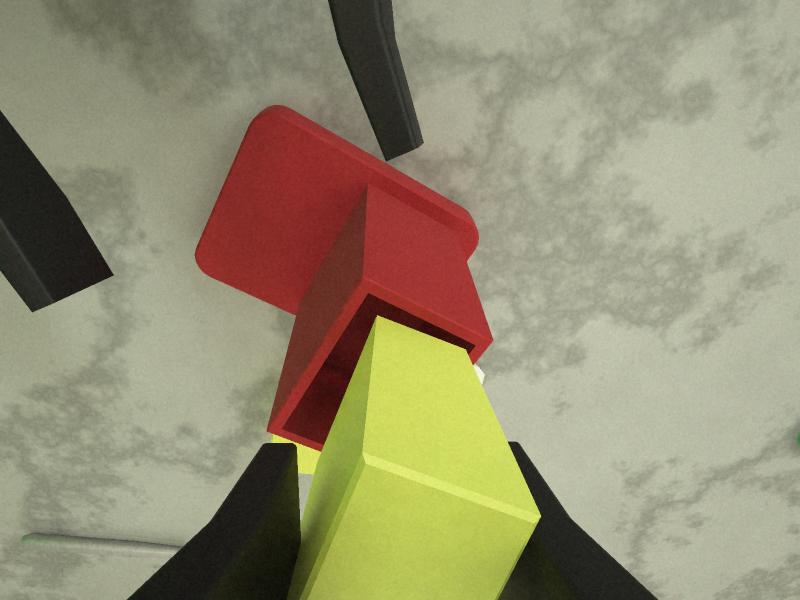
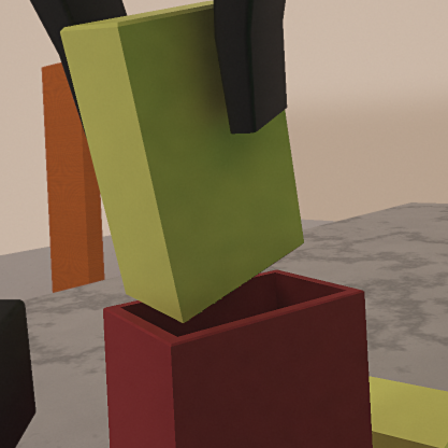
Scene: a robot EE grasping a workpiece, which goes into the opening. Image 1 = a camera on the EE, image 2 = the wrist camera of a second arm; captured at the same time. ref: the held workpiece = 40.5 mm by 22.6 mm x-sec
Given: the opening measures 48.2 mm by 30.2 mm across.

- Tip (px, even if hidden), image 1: (389, 405)
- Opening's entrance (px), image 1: (374, 389)
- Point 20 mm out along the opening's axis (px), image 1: (374, 447)
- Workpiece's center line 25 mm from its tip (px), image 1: (389, 458)
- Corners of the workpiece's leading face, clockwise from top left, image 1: (378, 318), (461, 350), (399, 486), (321, 458)
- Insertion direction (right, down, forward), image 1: [-0.04, -0.50, 0.86]
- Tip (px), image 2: (219, 269)
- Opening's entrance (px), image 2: (235, 298)
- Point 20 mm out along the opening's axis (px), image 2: (231, 218)
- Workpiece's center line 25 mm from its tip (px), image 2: (201, 177)
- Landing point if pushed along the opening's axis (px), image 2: (220, 298)
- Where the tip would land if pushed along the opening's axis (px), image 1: (389, 386)
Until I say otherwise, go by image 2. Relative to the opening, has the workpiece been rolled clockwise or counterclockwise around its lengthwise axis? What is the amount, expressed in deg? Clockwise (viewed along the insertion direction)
8° counterclockwise
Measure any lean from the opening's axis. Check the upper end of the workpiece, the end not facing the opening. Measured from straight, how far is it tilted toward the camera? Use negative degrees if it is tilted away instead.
16°
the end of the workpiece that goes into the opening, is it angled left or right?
right
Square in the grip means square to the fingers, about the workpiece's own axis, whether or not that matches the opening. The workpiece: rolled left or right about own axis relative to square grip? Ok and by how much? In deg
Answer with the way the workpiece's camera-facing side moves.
22° left
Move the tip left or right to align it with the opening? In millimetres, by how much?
3.7 mm right
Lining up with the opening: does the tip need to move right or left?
Right
